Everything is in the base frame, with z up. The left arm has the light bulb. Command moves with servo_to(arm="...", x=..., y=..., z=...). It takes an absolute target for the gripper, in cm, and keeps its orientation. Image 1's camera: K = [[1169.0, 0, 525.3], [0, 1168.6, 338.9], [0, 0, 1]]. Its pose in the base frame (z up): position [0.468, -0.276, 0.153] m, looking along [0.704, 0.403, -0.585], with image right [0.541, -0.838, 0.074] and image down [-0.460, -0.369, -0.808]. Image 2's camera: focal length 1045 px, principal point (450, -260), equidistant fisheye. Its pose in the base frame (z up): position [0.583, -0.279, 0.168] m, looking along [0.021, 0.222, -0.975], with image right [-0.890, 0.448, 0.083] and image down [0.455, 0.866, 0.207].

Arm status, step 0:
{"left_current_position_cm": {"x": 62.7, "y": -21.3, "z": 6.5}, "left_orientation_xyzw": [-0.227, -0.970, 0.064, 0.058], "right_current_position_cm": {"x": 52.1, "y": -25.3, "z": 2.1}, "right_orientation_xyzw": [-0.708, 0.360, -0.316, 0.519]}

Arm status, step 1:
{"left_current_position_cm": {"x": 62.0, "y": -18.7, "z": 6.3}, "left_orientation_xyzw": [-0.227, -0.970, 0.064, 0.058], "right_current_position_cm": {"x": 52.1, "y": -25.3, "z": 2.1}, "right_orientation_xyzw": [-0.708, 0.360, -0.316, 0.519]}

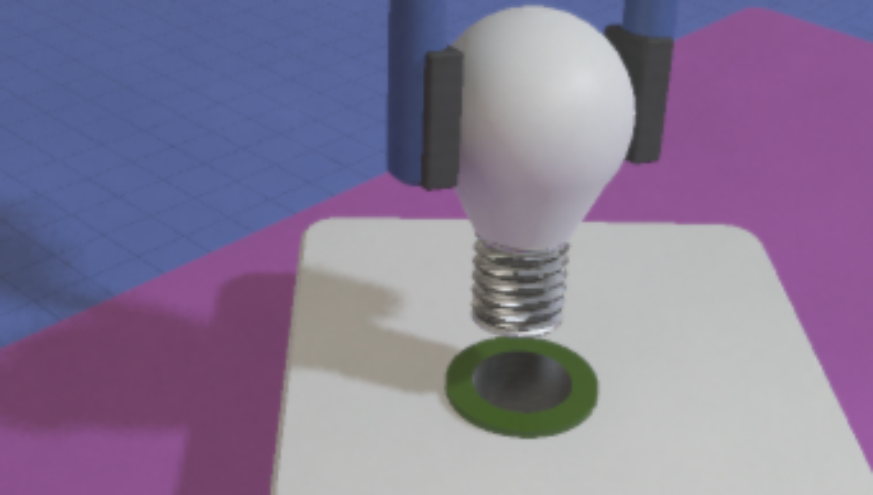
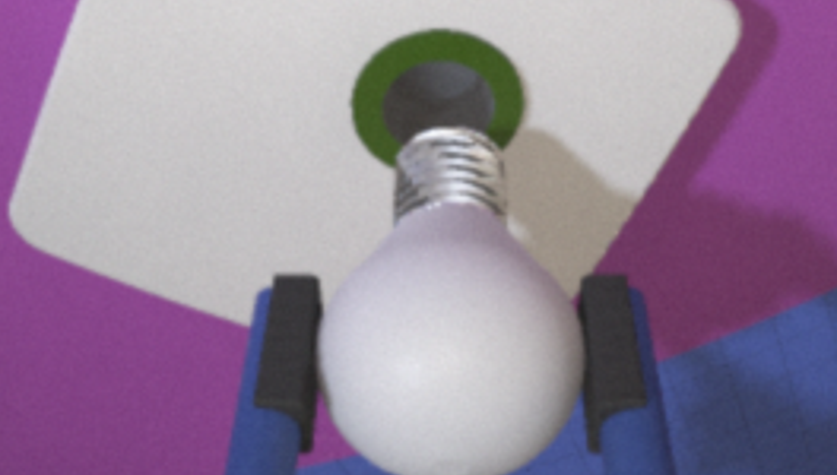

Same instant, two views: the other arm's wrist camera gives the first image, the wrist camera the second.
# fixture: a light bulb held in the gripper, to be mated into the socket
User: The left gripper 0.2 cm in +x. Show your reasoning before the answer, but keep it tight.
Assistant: Now at {"x": 62.0, "y": -18.7, "z": 6.3}
Move by {"x": 0.2, "y": 0.0, "z": 0.0}
x: 62.0 + 0.2 = 62.2
y: -18.7 + 0.0 = -18.7
z: 6.3 + 0.0 = 6.3
Answer: servo_to(arm="left", x=62.2, y=-18.7, z=6.3)
